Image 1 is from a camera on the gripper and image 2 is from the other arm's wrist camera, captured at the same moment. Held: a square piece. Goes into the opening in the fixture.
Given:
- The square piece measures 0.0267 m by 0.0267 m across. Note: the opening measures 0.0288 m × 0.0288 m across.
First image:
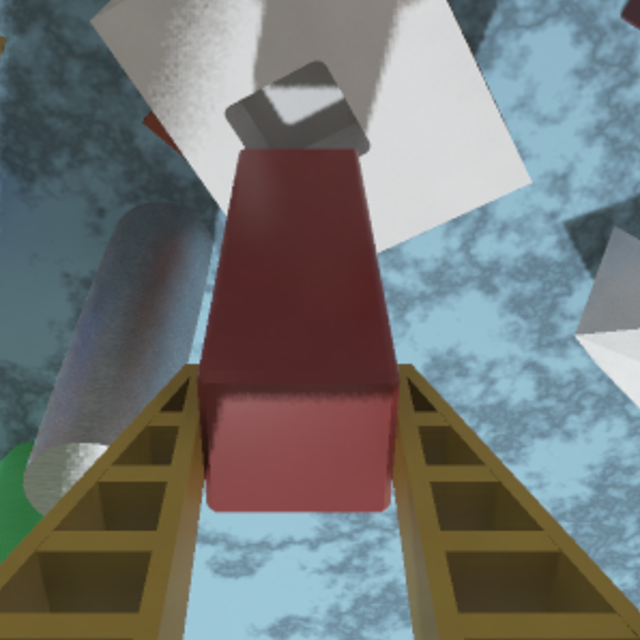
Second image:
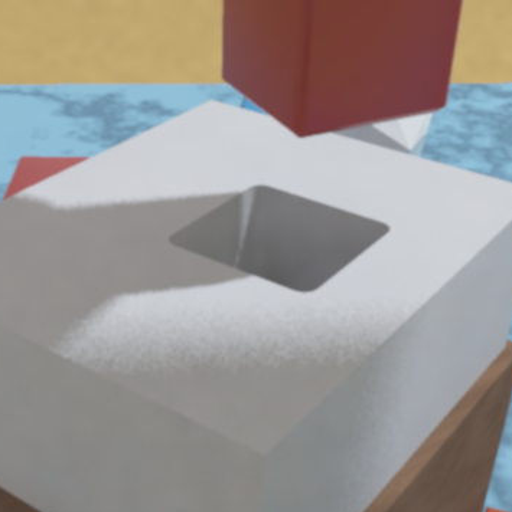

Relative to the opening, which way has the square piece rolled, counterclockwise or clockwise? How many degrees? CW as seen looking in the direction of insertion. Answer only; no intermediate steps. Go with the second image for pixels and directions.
29° clockwise

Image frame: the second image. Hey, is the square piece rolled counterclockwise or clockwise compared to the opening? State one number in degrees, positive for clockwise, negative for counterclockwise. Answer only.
+29

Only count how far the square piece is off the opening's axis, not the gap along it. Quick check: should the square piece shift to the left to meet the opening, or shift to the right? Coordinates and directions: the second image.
It should shift to the left.

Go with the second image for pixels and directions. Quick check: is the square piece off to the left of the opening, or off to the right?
It's off to the right.

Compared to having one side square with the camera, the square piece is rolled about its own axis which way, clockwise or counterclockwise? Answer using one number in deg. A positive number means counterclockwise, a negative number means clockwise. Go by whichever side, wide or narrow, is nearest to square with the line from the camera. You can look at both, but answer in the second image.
+32

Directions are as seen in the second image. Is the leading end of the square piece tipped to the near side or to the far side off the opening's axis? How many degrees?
1° to the far side

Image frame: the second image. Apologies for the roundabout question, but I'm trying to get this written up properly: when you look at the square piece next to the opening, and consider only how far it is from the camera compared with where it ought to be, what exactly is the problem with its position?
It's too far from the camera

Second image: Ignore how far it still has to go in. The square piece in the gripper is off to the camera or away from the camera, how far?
Away from the camera, 3.6 mm.
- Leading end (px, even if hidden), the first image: (298, 199)
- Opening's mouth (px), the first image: (298, 130)
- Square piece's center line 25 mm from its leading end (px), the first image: (298, 260)
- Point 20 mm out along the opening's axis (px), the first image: (299, 165)
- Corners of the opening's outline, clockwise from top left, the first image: (220, 110), (321, 56), (374, 149), (277, 197)
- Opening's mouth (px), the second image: (280, 233)
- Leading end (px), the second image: (329, 97)
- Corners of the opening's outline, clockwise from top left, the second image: (161, 240), (257, 182), (396, 226), (308, 296)
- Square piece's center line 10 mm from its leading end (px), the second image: (334, 34)
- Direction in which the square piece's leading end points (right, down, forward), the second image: [0.01, 0.81, 0.58]
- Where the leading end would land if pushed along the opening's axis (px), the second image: (317, 226)
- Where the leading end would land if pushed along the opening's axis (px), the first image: (297, 155)

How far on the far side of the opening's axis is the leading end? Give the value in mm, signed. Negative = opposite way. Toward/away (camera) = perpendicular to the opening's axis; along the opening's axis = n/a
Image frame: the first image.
+7.2
